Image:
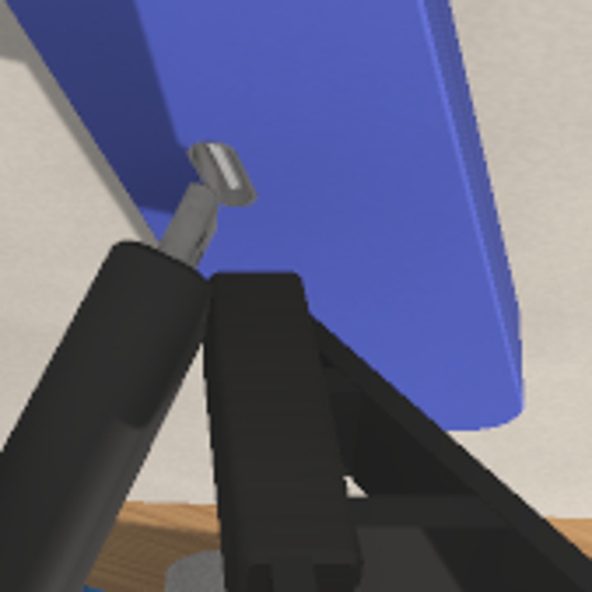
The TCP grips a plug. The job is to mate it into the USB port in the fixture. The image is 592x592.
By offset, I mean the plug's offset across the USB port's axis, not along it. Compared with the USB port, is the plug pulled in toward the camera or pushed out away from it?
Pushed out

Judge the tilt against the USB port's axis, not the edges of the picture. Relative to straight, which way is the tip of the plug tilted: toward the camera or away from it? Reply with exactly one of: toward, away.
toward

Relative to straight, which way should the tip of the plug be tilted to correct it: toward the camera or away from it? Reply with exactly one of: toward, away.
away

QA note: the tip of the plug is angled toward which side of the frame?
Right

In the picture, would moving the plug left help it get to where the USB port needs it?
No

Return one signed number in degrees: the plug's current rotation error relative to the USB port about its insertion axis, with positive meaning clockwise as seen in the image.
20

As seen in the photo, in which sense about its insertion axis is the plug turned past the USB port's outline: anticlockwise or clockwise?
clockwise
